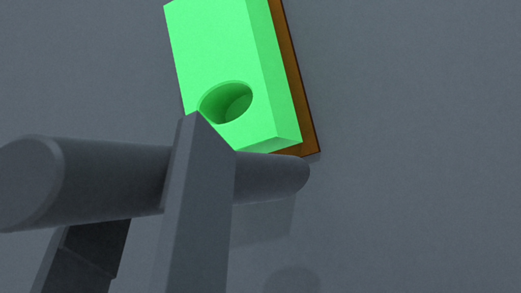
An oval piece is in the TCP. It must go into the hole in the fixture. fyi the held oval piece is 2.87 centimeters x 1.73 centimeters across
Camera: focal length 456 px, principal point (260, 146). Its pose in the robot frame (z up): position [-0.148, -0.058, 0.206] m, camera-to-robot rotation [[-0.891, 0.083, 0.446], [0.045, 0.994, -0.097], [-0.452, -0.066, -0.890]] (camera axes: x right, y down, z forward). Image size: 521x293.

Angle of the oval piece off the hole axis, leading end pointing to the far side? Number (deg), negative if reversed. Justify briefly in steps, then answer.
If it were straight, the oval piece would be seen about 24° from end-on
It's seen about 26° from end-on
Its tail end leans 26 - 24 = 2° to the far side, so its leading end points to the near side
=> -2
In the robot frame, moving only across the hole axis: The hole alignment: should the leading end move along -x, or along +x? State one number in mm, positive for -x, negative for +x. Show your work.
Move toward the bottom of the picture ≈ -27.8 mm, along [0.24, 0.97, 0.00]
Move to the far side ≈ 34.1 mm, along [0.97, -0.24, 0.00]
x: -27.8 × 0.24 + 34.1 × 0.97 = 26.4 mm
=> -26.4
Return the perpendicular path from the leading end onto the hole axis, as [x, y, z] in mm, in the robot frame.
[26.5, -35.1, 0.0]
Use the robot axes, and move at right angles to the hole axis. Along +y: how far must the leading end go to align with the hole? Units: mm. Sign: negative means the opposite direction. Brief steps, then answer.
Move toward the bottom of the picture ≈ -27.8 mm, along [0.24, 0.97, 0.00]
Move to the far side ≈ 34.1 mm, along [0.97, -0.24, 0.00]
y: -27.8 × 0.97 + 34.1 × -0.24 = -35.2 mm
=> -35.2
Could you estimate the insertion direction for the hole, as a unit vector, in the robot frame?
[0.00, 0.00, -1.00]
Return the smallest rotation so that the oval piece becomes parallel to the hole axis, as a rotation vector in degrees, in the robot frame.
[1, -1, 0]
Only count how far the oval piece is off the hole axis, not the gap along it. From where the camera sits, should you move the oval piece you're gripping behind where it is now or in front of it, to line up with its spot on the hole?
Behind
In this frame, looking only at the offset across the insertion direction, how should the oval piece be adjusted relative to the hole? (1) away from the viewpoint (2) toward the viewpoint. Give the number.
1
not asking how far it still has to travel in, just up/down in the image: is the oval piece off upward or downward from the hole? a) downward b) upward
a
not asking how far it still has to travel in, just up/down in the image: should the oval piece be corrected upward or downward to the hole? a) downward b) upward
b
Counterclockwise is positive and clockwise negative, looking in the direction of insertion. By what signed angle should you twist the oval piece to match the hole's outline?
-4°
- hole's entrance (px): (223, 103)
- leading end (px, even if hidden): (279, 178)
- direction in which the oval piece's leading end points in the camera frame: [0.47, 0.05, 0.88]
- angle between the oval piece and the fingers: 54°
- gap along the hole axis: 1.9 mm
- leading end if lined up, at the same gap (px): (221, 102)
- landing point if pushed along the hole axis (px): (281, 178)
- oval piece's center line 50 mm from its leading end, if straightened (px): (214, 177)
